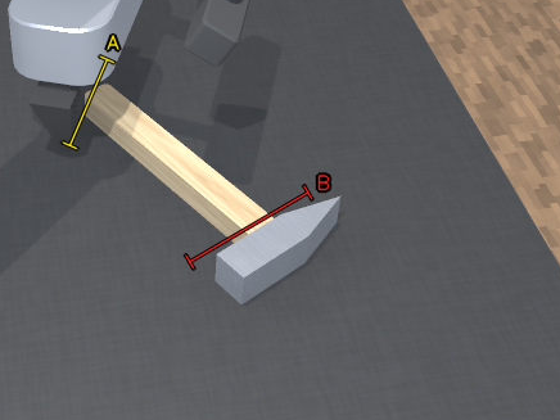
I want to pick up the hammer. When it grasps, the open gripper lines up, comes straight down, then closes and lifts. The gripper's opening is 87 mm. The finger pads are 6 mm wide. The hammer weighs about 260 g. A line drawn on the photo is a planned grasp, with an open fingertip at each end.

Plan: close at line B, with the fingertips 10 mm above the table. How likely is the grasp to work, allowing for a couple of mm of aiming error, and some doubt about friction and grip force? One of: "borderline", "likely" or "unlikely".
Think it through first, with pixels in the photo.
Open fingertips: [189, 261] and [308, 192]
Way in: clear.
The fingers overlap it by 6 mm from their tips.
Width at the pads: 18 mm
Once gripped, the pads press on it head-on.
Weight: about 260 g
Center of mass: [262, 239], 12 mm horizontally from the middle of where it's gripped
The pads can hold that.
Answer: likely
